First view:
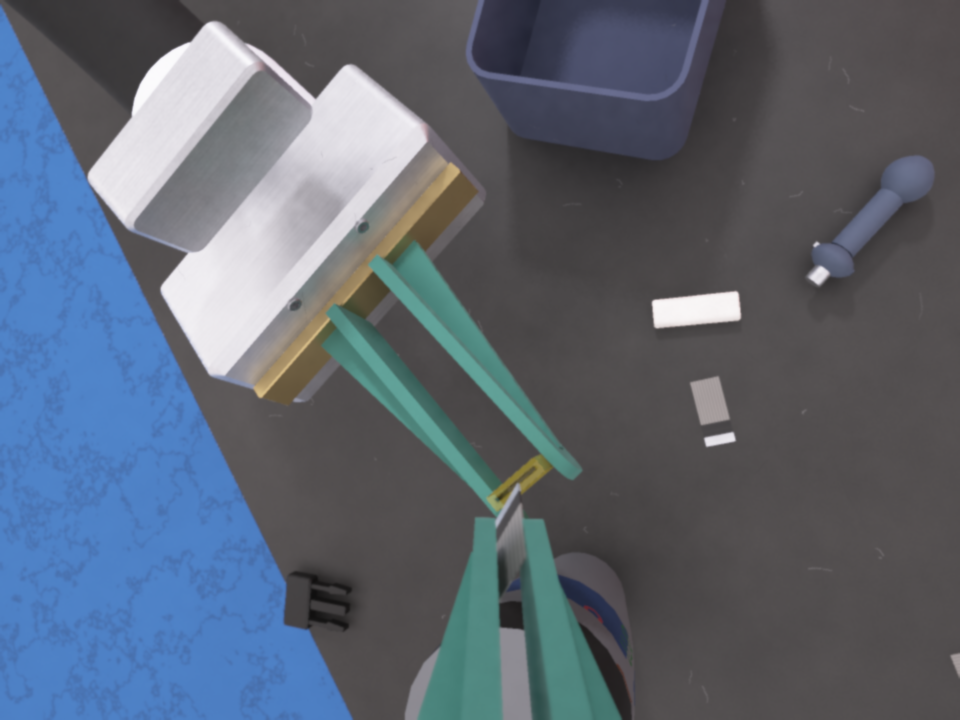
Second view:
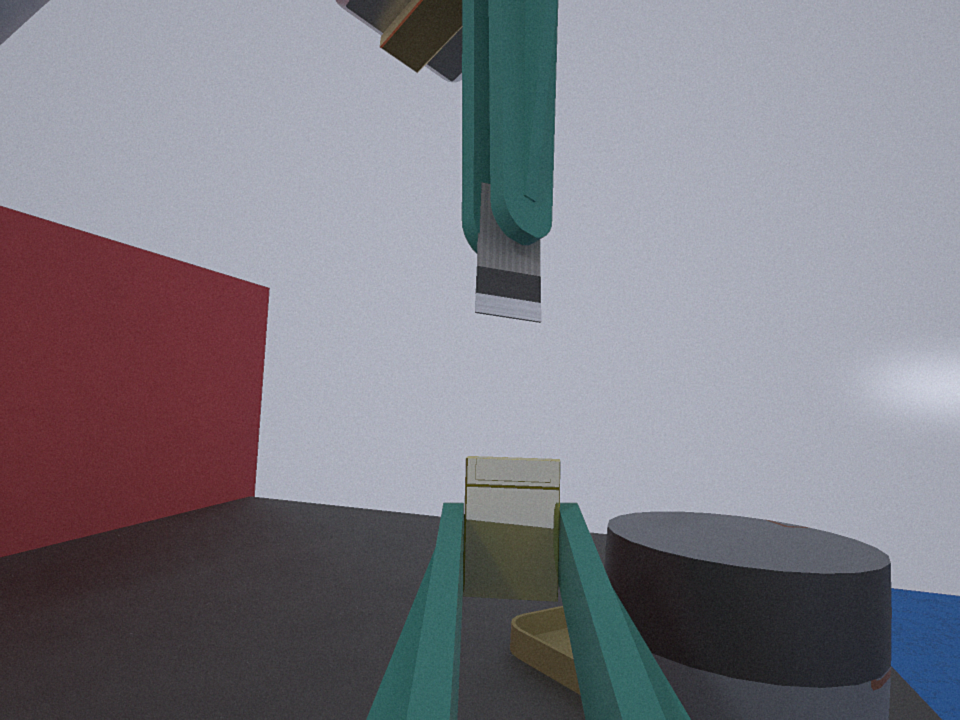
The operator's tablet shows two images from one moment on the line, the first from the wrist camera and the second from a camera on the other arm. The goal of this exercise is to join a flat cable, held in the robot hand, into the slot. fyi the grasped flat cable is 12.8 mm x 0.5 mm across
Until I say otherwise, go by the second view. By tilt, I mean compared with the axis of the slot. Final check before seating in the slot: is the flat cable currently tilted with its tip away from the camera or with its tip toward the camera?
It is tilted with its tip 21° toward the camera.
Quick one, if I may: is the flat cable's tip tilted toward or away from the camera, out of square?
Toward
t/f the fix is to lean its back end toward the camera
true
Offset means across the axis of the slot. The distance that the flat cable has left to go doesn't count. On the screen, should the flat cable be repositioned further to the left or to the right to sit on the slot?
It should be repositioned further to the right.
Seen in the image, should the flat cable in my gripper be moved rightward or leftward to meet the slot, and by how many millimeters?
Rightward, 1.5 mm
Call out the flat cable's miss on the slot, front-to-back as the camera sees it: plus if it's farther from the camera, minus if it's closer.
+3.6 mm
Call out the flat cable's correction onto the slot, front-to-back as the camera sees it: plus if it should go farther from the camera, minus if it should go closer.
-3.6 mm
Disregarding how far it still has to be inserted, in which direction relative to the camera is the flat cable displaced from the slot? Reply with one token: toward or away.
away
